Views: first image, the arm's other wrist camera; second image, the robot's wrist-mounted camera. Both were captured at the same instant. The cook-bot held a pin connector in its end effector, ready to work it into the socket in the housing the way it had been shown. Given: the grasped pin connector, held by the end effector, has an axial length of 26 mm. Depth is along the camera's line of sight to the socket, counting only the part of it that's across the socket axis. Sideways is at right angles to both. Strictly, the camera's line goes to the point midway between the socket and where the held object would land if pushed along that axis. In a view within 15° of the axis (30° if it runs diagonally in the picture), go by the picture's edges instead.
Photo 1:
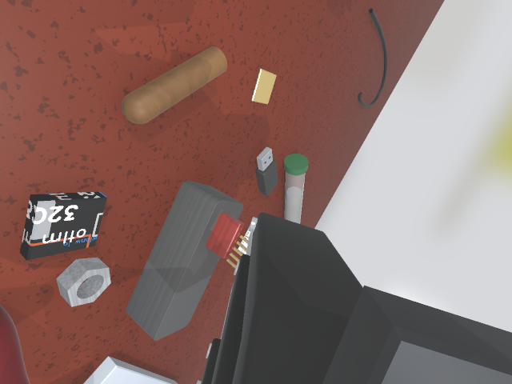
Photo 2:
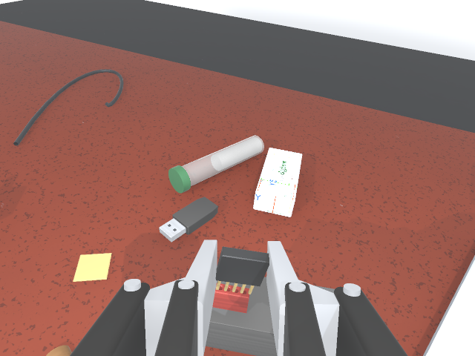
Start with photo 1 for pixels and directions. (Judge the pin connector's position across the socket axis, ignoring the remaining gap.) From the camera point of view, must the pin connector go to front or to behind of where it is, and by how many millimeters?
To behind, 0.8 mm
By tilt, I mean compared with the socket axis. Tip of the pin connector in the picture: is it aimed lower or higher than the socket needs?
higher
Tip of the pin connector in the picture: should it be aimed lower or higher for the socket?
lower
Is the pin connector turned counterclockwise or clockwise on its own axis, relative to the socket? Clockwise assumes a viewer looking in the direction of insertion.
Counterclockwise
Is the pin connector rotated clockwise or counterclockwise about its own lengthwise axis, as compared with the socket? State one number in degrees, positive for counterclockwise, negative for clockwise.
7
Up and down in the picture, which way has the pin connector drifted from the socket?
Down
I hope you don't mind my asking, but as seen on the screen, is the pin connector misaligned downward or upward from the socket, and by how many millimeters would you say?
Downward, 2.8 mm
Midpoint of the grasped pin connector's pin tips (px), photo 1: (234, 248)
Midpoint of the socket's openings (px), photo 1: (234, 241)
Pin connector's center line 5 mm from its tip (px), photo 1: (241, 254)
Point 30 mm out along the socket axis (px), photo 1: (287, 274)
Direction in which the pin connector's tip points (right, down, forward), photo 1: [-0.74, -0.53, 0.42]
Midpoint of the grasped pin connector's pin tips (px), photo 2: (233, 290)
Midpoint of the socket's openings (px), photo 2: (228, 289)
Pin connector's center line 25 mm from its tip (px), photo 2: (245, 255)
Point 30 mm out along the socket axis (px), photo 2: (232, 243)
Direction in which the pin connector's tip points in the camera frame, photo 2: [-0.20, 0.75, 0.63]
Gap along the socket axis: 2.0 mm
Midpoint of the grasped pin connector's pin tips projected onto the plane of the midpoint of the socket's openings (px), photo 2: (233, 293)
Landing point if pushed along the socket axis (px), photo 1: (230, 245)
